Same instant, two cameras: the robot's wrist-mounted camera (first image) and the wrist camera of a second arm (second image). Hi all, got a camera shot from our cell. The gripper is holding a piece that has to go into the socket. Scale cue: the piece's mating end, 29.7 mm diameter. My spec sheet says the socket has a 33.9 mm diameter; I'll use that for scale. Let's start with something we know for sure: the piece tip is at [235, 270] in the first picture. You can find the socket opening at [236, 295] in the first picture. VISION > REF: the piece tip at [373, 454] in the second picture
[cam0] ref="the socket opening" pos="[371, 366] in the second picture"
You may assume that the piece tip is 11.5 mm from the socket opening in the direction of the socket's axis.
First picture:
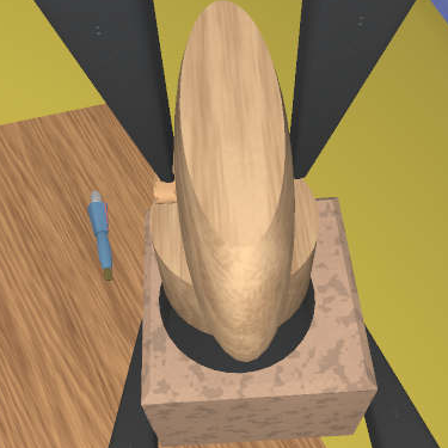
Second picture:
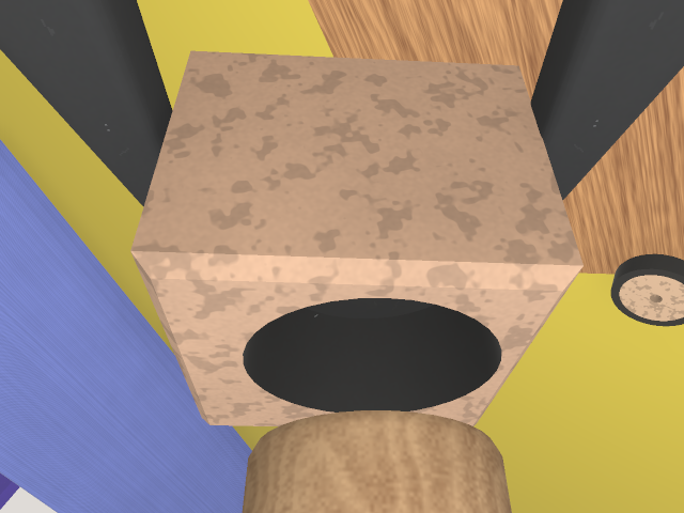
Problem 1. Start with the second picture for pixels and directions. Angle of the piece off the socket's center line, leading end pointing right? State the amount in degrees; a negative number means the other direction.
0
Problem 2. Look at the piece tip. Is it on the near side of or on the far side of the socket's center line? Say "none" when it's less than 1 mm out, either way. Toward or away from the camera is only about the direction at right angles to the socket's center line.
none
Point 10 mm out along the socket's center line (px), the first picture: [235, 274]
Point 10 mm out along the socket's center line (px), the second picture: [373, 442]
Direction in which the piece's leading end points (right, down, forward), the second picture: [0.01, -0.80, 0.60]
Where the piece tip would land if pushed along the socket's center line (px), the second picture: [371, 367]
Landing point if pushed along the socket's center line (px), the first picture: [236, 295]
